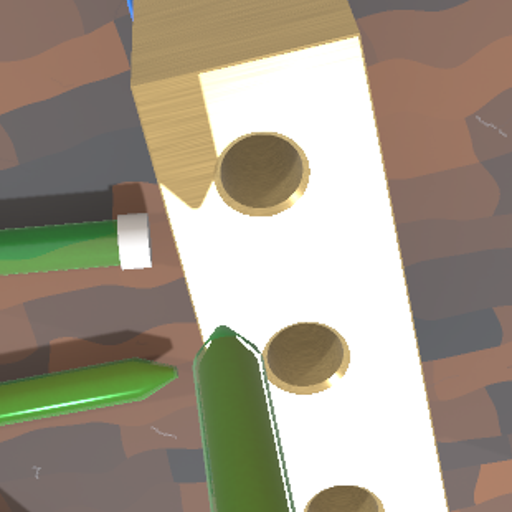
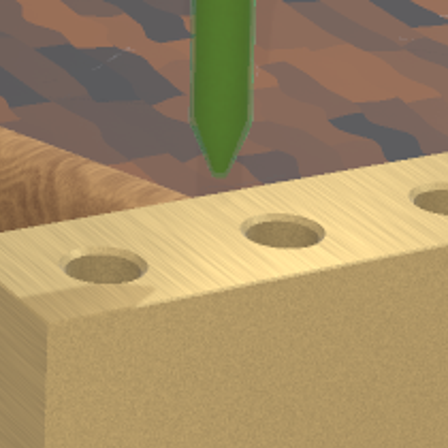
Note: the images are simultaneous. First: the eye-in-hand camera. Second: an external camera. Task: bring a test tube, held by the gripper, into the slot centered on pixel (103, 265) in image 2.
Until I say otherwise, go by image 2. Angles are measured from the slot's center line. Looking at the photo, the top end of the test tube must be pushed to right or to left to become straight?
right
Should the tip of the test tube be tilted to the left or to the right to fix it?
The tip should be tilted to the left.
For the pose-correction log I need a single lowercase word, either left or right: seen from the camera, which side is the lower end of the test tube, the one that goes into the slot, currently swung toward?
right
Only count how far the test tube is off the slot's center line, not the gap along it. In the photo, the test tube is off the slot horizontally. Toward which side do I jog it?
The left side
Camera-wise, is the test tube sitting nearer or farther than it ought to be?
nearer
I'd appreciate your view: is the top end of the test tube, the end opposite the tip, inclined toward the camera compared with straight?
No
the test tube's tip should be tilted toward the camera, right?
no
